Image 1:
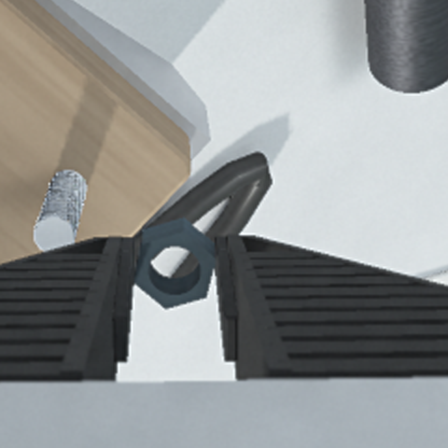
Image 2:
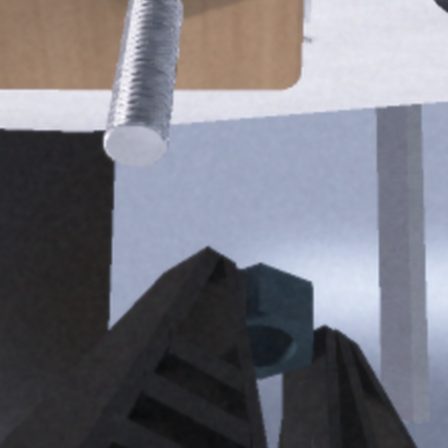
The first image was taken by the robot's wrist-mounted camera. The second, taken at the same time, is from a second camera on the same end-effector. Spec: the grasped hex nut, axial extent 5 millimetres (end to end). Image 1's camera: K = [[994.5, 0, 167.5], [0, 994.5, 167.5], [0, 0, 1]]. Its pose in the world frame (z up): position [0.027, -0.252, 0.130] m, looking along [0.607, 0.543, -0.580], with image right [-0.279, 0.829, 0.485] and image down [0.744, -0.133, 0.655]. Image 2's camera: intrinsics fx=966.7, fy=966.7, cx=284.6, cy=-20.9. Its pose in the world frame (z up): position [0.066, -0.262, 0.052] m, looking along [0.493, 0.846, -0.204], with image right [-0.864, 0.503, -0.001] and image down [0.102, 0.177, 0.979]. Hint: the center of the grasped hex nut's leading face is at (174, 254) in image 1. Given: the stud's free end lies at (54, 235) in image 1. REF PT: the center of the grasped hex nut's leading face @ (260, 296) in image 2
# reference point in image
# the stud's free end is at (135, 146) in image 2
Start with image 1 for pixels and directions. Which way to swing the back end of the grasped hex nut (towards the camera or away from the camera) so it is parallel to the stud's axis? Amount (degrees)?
Towards, 1 deg
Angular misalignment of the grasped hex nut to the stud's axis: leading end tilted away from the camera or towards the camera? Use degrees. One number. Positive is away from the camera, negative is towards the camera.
-1
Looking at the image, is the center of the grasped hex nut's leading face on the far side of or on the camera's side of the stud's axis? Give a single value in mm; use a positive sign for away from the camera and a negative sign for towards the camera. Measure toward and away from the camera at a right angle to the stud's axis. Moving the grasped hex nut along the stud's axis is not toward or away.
-3
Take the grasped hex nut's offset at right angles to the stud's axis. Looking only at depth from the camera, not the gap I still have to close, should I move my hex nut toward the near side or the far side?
Toward the far side.
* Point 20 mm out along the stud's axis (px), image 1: (35, 298)
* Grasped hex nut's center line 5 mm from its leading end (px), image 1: (174, 271)
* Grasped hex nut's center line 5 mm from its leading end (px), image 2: (258, 345)
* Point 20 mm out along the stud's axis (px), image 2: (106, 344)
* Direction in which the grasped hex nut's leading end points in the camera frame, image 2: [0.01, -0.61, 0.79]
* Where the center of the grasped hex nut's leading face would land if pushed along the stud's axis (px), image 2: (260, 231)
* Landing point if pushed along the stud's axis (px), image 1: (174, 233)
